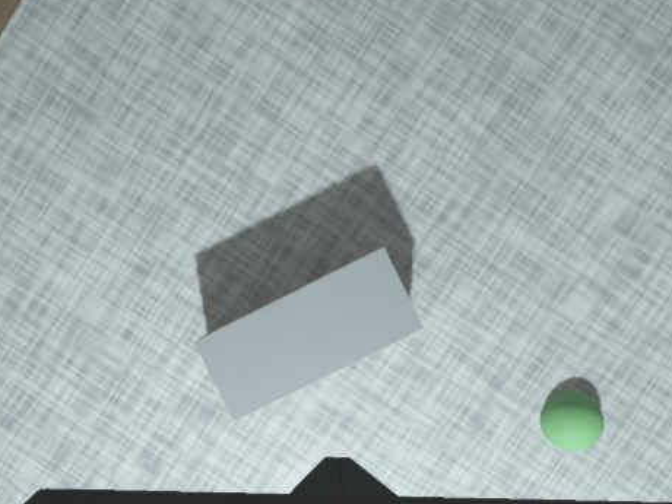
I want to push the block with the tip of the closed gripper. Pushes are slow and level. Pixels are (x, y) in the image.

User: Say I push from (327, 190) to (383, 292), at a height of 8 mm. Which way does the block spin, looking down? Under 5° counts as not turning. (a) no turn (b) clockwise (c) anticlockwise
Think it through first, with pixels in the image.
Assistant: In the image, it goes mostly down.
The center of mass is at (307, 330).
The push's line passes right of the center of mass.
Pushing down, right of the center of mass, turns it clockwise.
Answer: b
